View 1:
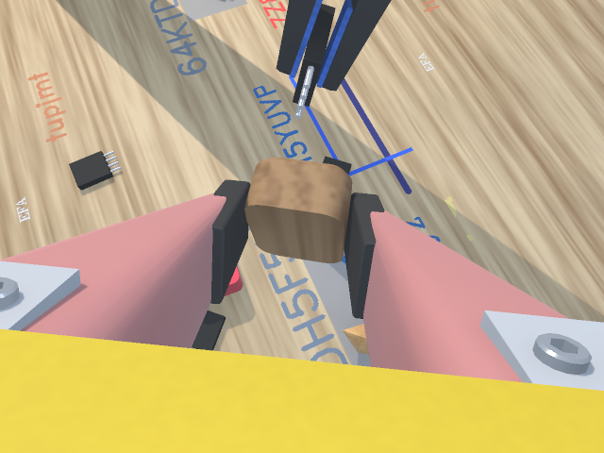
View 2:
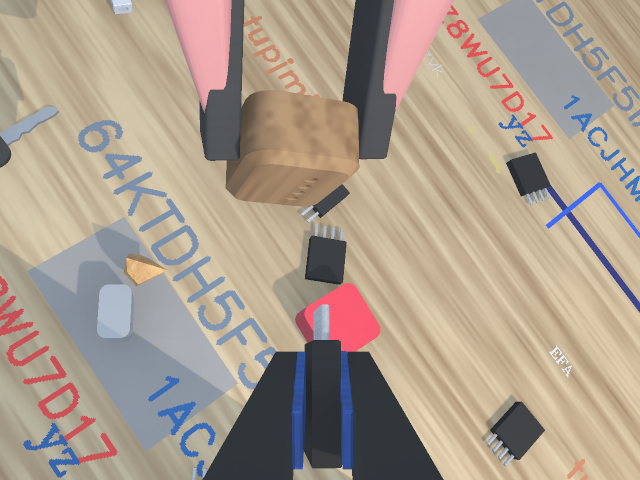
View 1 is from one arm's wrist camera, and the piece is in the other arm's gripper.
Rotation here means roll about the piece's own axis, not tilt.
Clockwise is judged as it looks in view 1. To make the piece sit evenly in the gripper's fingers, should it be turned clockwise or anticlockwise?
Clockwise
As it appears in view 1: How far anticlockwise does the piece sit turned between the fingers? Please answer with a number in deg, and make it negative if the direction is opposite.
+6
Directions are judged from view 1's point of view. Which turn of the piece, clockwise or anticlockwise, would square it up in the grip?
Clockwise
